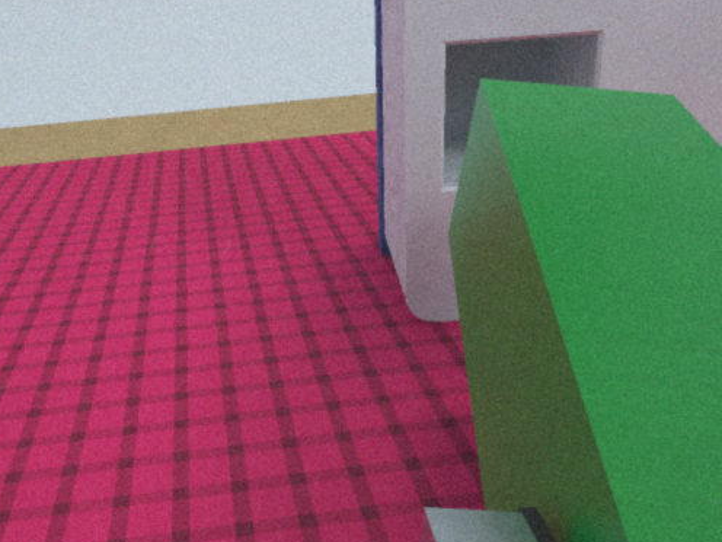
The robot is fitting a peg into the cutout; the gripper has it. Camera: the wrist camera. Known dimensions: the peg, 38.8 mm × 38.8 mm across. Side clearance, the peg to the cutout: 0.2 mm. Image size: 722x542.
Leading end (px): [551, 169]
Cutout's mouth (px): [518, 114]
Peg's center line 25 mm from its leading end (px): [576, 227]
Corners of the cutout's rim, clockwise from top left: [446, 45], [600, 34], [587, 179], [443, 188]
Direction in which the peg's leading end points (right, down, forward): [0.15, -0.52, 0.84]
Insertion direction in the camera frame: [0.05, -0.36, 0.93]
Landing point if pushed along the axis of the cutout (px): [505, 131]
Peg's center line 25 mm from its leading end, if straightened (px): [595, 205]
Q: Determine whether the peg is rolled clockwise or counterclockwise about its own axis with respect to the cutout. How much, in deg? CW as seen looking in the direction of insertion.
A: Clockwise, 8°
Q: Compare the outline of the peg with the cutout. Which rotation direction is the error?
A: Clockwise
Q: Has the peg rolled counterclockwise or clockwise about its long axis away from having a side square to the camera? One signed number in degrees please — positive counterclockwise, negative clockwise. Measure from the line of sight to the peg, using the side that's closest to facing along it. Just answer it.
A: -33
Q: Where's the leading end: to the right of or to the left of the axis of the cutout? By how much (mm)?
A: Left, 3.0 mm
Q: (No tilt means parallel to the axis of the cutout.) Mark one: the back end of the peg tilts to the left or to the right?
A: left
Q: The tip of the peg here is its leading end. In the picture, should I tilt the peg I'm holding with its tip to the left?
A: Yes
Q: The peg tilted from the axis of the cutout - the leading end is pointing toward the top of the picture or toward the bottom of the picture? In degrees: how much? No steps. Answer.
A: Up, 11°
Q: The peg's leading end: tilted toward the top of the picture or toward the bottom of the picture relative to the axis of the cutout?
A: Up
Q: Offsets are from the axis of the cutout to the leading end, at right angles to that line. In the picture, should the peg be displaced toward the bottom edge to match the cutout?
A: No
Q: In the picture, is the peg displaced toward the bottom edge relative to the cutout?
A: Yes
